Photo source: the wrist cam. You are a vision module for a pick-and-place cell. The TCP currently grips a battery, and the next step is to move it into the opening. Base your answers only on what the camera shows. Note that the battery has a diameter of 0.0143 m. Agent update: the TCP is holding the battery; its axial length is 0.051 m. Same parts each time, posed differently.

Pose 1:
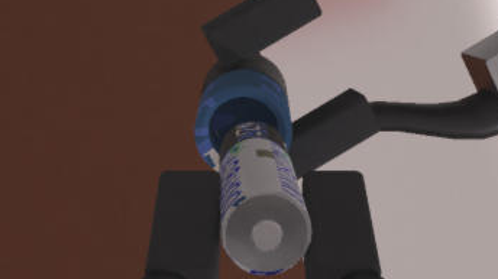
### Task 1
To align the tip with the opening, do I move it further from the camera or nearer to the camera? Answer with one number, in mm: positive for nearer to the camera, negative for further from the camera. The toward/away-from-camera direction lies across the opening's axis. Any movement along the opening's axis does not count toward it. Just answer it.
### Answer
1

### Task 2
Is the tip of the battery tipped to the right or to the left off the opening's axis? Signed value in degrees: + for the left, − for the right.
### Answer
2.3

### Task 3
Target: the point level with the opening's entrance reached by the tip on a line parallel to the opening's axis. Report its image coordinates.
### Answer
(252, 138)

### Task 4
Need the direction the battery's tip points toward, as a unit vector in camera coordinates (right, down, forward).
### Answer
[-0.05, -0.28, 0.96]

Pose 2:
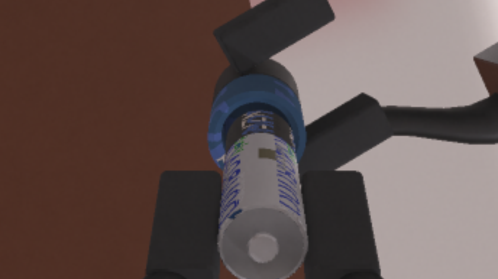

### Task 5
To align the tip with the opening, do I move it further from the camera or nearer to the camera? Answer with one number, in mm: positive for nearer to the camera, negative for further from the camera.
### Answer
-2

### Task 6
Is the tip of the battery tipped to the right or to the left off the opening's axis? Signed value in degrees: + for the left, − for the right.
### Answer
0.0

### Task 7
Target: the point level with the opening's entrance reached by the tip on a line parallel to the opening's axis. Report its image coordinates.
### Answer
(259, 128)

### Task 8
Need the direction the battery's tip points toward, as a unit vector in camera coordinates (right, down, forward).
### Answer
[-0.01, -0.37, 0.93]

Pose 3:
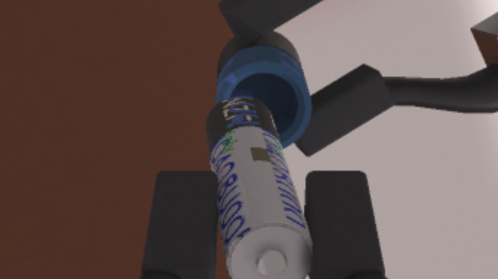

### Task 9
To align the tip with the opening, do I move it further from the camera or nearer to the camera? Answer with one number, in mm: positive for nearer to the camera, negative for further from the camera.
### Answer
-2

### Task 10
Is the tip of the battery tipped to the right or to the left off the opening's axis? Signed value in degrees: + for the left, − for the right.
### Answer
4.7

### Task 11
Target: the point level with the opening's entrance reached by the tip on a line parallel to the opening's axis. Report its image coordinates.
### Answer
(238, 102)

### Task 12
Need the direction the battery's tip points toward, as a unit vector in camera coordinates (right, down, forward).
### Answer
[-0.12, -0.49, 0.87]

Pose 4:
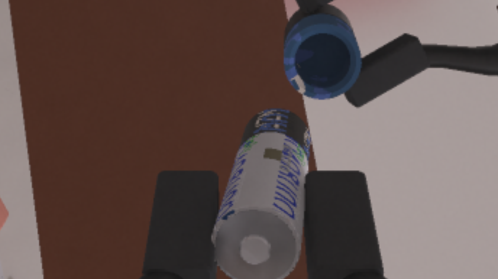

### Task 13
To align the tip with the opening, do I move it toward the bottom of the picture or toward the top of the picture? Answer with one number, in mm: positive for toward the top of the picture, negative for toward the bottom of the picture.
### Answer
0

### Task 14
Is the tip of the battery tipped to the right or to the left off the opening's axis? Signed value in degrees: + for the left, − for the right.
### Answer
-3.3

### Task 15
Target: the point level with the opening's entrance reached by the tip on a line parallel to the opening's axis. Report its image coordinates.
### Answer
(278, 63)

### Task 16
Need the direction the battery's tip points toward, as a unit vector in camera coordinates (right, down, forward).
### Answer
[0.09, -0.39, 0.92]

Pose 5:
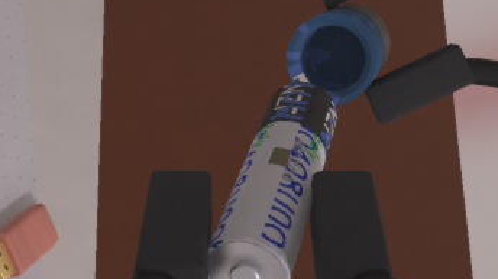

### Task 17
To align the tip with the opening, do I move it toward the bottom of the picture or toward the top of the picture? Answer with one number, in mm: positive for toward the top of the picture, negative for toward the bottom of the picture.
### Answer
6

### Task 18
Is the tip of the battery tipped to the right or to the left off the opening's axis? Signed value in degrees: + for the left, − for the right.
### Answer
-0.2

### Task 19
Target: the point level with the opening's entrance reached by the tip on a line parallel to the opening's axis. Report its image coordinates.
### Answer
(328, 86)

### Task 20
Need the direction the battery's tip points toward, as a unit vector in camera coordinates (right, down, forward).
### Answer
[0.23, -0.59, 0.78]
